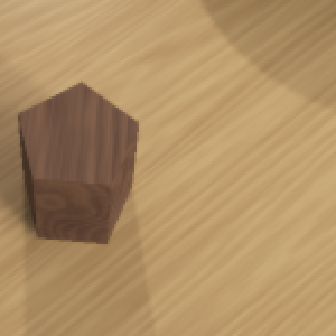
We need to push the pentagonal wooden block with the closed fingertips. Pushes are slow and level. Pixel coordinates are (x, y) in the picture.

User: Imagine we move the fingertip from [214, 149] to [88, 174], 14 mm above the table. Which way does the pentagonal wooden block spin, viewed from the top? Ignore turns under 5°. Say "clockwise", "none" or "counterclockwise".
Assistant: none

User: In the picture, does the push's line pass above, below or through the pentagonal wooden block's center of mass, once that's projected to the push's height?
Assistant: Through it
